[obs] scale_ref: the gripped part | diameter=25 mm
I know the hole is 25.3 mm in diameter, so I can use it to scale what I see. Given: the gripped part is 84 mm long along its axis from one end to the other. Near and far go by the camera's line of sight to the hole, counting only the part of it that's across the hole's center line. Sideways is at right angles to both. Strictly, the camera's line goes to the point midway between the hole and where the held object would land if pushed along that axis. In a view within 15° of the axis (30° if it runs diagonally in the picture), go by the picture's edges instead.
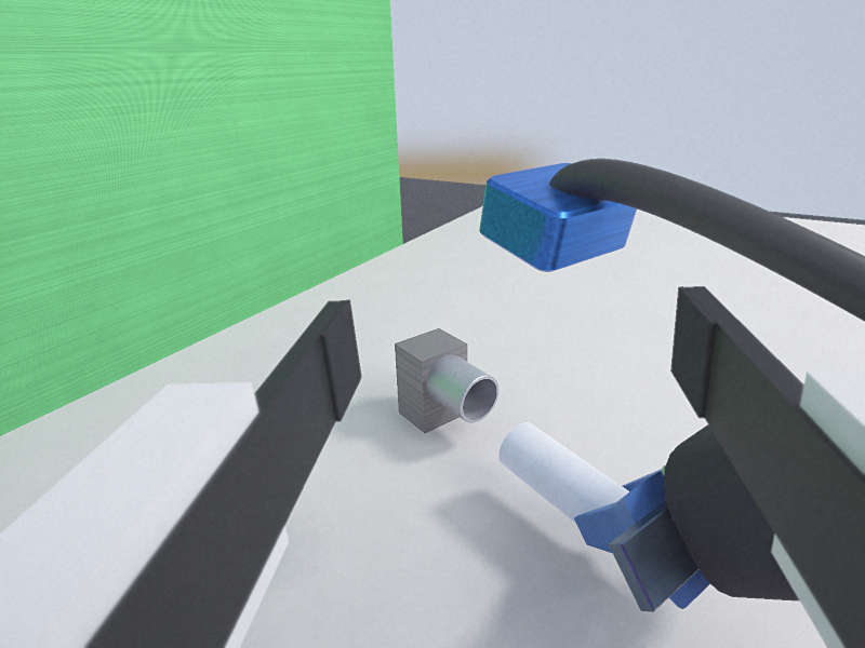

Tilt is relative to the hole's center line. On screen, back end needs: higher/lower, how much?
Higher, 2°
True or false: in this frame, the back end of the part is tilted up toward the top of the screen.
False
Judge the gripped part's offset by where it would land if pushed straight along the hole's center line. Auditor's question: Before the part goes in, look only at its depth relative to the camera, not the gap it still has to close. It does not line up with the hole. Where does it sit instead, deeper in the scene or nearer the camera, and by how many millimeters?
Nearer the camera, 5.8 mm
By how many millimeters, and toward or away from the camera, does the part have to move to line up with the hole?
5.8 mm away from the camera.
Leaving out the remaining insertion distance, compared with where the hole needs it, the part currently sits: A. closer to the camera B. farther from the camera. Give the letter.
A
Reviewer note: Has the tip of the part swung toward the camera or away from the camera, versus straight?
The tip has swung 2° toward the camera.
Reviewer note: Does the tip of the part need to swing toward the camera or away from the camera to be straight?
The tip needs to swing 2° away from the camera.
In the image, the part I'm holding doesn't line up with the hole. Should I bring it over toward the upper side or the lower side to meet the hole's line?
upper
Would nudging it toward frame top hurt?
No
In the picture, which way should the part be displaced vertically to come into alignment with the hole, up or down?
Up
